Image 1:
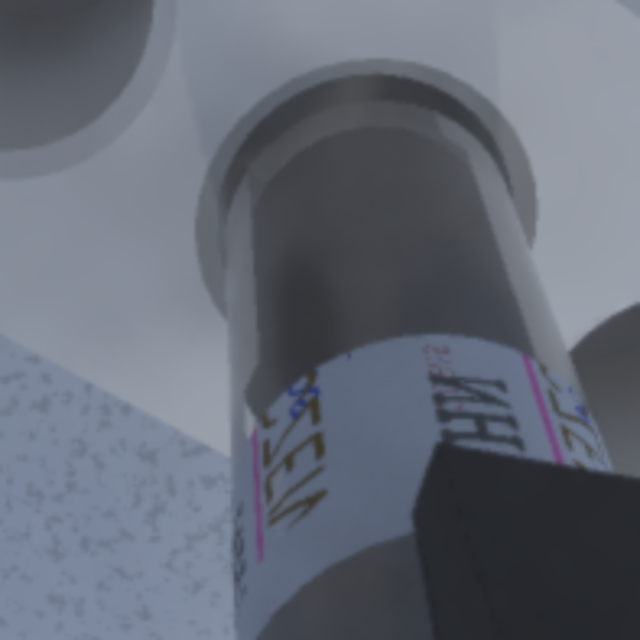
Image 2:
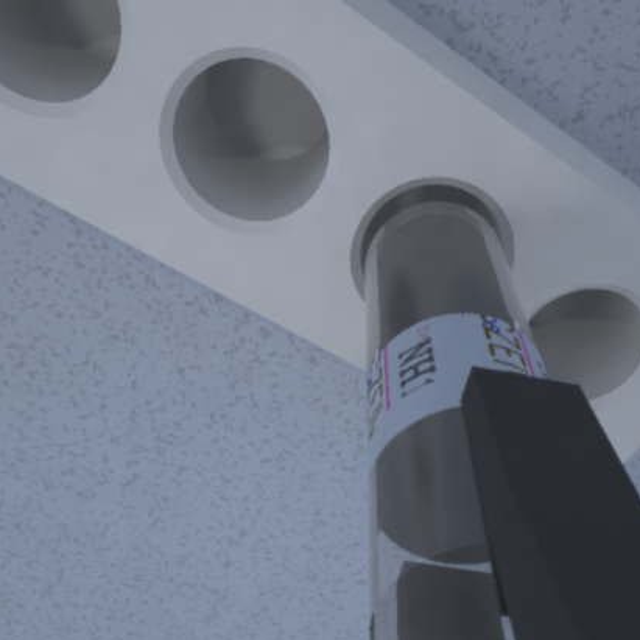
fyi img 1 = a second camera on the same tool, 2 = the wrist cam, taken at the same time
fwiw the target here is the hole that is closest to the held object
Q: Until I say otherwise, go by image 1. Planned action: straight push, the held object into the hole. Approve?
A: Yes. It's lined up and straight, so push it straight in.
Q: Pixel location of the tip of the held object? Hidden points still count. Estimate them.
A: (367, 238)
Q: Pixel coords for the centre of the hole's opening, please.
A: (365, 231)
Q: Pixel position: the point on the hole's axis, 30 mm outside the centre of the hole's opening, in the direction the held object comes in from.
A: (396, 392)
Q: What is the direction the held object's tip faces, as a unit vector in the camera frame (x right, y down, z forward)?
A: [0.00, -0.63, 0.77]
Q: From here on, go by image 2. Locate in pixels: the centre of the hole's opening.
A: (432, 260)
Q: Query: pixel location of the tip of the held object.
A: (433, 267)
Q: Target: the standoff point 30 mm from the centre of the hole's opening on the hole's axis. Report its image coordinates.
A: (445, 337)
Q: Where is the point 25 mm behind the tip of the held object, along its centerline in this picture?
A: (444, 331)
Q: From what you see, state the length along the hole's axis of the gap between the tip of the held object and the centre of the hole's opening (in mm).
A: 2.5
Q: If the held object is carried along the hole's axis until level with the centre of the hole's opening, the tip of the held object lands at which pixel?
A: (432, 262)
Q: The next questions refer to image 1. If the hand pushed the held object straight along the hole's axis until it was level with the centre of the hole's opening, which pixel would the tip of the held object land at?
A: (365, 227)
